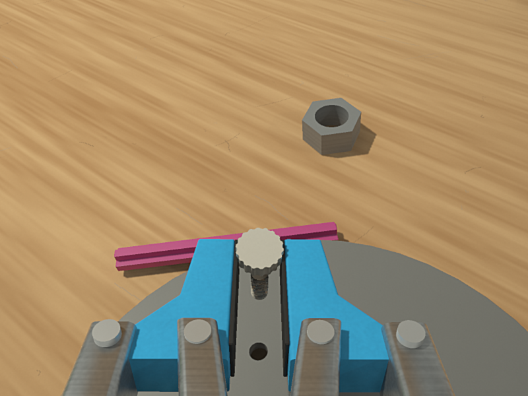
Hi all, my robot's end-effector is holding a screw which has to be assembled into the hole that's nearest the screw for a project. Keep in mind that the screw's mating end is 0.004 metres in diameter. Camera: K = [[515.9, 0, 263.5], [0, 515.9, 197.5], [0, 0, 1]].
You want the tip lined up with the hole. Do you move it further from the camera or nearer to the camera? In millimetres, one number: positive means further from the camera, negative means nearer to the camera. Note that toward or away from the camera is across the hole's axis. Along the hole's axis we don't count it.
-5

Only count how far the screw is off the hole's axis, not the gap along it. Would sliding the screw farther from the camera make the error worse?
Yes

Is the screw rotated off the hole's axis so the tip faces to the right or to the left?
Left

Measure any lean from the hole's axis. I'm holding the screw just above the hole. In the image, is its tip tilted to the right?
No

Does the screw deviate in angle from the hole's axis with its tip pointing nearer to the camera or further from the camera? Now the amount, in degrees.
Further, 5°

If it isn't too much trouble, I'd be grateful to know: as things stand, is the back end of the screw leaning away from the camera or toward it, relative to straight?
Toward

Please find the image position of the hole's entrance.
[258, 351]

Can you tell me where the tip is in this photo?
[259, 292]

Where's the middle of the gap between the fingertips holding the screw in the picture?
[259, 256]

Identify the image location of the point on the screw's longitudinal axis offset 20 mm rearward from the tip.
[259, 248]

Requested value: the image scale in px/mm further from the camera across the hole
3.7

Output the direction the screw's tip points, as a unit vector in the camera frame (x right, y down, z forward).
[-0.01, 0.59, 0.81]

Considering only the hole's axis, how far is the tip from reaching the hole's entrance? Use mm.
21 mm

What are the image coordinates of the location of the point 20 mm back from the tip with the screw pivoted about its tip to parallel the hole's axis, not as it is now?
[250, 242]

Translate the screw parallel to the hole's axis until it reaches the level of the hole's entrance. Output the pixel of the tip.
[266, 332]
